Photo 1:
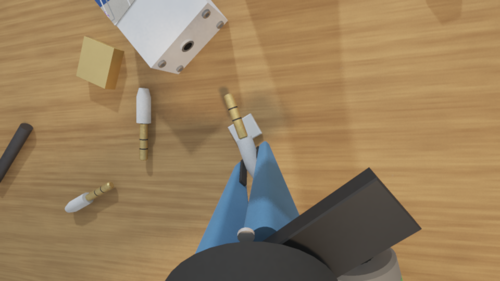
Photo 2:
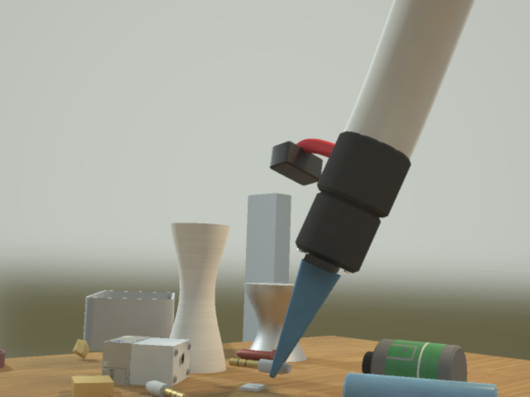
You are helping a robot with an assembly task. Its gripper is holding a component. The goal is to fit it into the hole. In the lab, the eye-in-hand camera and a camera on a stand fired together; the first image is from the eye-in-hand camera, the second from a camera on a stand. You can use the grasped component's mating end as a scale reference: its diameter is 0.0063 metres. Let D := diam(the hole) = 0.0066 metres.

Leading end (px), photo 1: (227, 94)
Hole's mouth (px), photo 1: (187, 46)
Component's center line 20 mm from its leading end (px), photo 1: (238, 123)
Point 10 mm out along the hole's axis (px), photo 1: (197, 58)
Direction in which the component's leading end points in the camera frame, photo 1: [-0.34, -0.94, -0.05]
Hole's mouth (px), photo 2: (182, 358)
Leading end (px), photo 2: (229, 361)
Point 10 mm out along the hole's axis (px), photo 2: (194, 358)
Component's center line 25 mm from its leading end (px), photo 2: (255, 364)
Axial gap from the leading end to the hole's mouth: 41.2 mm
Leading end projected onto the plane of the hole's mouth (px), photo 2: (182, 359)
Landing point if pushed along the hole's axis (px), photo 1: (188, 46)
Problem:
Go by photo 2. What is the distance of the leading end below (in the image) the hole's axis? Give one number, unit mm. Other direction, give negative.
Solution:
+0.6
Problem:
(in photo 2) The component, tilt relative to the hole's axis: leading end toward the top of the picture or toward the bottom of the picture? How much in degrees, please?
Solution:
3.1 deg up
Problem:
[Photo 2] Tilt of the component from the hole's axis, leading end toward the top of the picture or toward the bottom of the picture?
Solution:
Up
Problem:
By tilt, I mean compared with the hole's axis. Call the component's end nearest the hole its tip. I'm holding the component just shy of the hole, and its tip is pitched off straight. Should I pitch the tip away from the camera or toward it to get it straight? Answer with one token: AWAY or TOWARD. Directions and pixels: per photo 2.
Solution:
TOWARD
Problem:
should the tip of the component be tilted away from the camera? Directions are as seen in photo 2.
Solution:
no
